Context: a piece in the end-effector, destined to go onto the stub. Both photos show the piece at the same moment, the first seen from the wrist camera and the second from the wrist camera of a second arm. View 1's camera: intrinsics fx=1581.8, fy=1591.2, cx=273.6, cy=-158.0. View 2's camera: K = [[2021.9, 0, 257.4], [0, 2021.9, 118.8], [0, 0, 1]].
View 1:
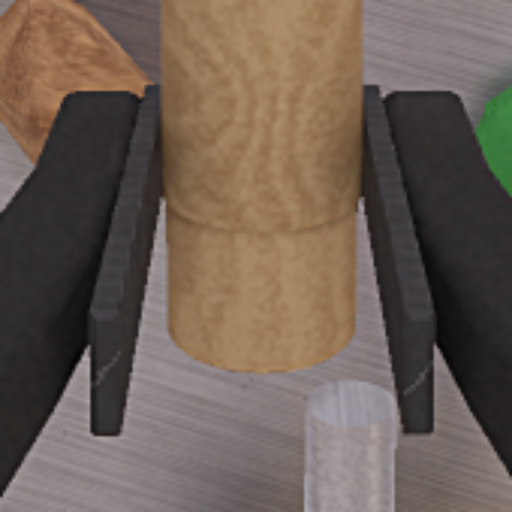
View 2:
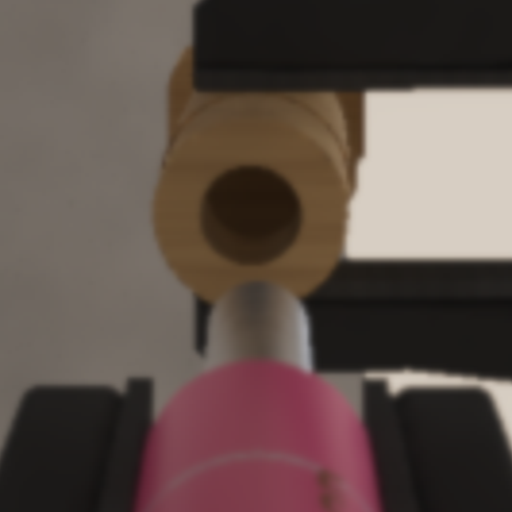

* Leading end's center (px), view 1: (261, 326)
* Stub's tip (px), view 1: (350, 402)
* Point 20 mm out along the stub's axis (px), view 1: (353, 163)
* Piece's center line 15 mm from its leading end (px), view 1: (262, 147)
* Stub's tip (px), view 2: (257, 329)
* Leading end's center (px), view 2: (250, 215)
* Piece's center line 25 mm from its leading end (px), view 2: (260, 155)
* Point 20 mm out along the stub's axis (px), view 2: (257, 264)
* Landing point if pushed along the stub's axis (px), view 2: (250, 234)
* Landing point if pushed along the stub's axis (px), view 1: (261, 399)
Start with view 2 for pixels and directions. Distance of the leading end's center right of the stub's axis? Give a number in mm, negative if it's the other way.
-0.6
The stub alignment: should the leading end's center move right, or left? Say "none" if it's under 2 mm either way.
none
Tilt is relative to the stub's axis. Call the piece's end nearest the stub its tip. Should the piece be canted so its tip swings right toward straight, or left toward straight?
Right
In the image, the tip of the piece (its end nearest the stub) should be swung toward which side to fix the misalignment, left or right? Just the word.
right
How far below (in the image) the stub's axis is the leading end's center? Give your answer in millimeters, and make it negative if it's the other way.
-7.1
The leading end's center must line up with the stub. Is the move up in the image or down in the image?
Down
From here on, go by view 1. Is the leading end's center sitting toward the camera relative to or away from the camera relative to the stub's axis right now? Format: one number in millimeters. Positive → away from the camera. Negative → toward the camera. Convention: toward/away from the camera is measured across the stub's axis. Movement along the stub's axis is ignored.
0.3
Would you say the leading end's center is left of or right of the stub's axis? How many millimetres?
Left, 7.1 mm
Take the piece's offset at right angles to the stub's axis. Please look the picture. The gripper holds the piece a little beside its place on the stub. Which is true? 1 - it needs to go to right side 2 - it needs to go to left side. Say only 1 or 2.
1
